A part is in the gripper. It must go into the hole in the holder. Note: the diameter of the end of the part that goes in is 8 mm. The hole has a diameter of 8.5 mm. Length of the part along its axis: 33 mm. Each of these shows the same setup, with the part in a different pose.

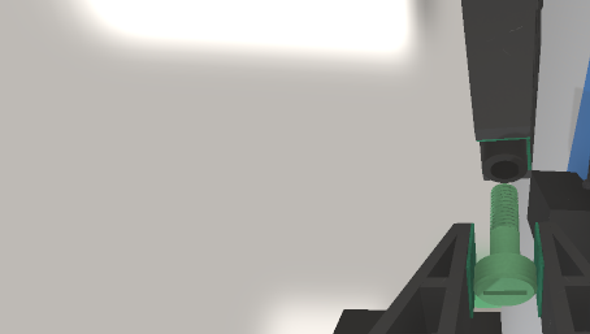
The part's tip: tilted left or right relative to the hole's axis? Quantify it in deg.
0.0°
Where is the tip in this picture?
(504, 192)

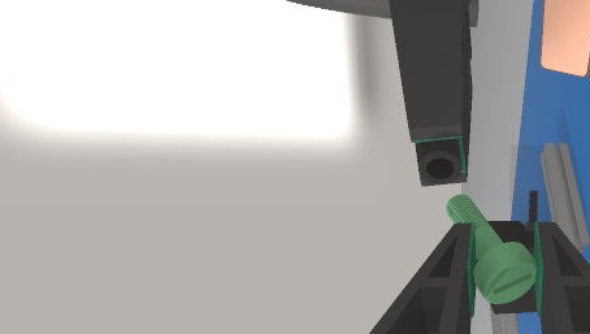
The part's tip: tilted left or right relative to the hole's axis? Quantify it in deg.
19.9° left
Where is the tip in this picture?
(458, 204)

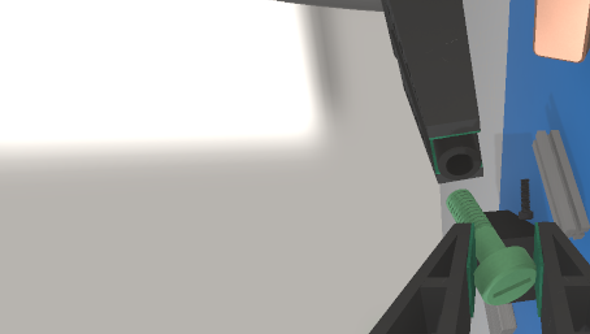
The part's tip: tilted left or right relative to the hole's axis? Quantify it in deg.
14.4° left
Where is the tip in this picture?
(458, 198)

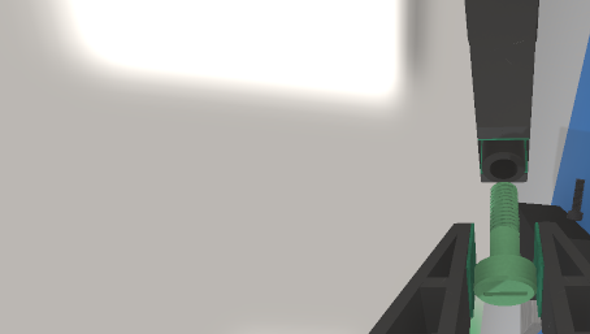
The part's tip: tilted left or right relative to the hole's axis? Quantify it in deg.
0.1° left
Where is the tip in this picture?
(503, 190)

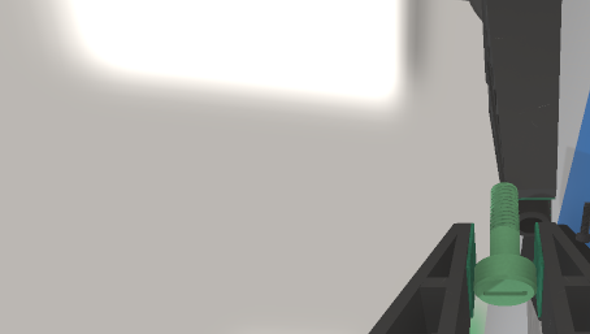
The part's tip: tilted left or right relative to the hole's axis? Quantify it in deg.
0.0°
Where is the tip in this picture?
(504, 191)

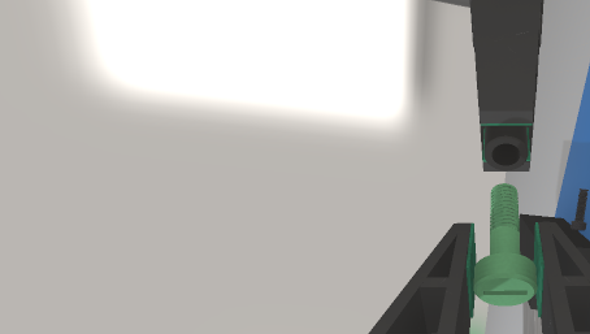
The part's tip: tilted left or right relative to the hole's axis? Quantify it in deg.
0.8° left
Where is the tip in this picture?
(504, 192)

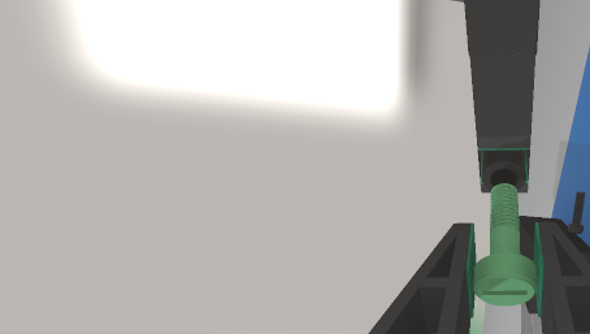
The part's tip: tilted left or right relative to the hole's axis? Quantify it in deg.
0.0°
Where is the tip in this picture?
(504, 192)

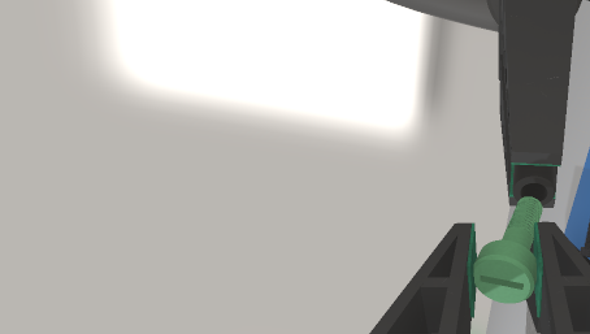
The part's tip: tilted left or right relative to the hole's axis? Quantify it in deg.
11.2° right
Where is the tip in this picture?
(529, 207)
